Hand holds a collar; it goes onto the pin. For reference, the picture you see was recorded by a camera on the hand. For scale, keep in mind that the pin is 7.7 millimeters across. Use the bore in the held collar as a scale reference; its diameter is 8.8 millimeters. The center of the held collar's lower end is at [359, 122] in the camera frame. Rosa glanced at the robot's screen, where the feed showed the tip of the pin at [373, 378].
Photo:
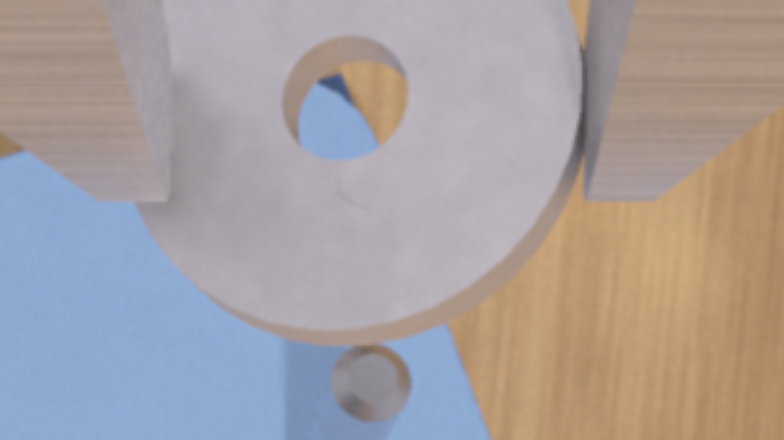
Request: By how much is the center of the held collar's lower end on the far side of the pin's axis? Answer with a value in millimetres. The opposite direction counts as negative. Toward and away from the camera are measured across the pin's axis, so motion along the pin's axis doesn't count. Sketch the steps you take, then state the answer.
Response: Leading end at [359, 122], pin at [373, 378]
Gap along the axis ≈ 50.0 mm
Pushed straight on, it lands at [299, 326]
Its miss has a component of 22.1 px further from the camera
Scale that way ≈ 10.34 px/mm
Offset = 22.1 / 10.34 = 2.1 mm
Answer: 2.1
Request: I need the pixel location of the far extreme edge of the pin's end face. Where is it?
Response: [381, 355]
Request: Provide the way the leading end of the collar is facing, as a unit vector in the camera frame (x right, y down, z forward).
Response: [0.21, 0.11, 0.97]
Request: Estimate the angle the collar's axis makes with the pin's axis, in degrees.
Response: 20
